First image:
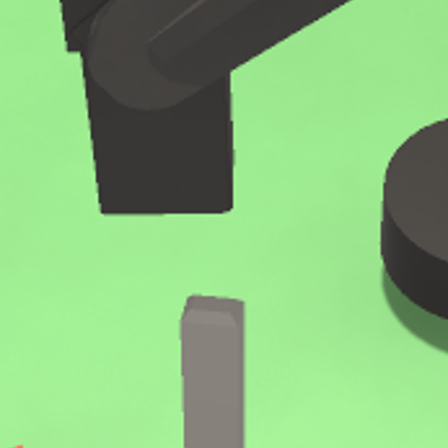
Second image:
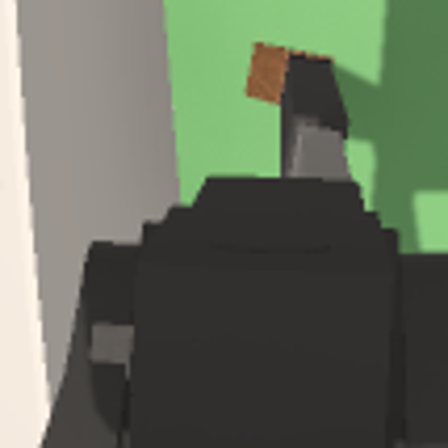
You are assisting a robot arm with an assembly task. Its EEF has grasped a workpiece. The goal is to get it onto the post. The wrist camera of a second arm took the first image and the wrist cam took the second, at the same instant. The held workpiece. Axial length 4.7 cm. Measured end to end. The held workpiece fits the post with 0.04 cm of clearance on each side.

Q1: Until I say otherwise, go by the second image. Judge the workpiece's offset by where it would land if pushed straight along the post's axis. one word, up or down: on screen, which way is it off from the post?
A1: up
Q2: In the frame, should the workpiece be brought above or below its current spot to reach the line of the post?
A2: Below
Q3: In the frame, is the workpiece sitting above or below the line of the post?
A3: Above
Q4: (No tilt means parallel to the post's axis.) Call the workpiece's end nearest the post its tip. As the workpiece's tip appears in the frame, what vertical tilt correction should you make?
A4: Tip tilted up
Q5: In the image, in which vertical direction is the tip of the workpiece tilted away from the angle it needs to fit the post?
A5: Down
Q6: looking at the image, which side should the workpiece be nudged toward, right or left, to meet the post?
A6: right
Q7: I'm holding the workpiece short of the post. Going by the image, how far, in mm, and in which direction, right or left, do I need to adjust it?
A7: 5.7 mm, right
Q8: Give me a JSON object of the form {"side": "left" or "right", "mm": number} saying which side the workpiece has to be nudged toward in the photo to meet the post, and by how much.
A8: {"side": "right", "mm": 5.7}
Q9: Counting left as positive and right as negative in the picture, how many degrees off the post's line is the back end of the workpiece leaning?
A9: 2°
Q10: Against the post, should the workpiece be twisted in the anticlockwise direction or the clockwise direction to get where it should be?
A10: clockwise
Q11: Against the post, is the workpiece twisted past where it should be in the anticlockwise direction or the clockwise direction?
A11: anticlockwise
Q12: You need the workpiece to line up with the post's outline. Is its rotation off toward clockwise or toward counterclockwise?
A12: It's off toward counterclockwise.
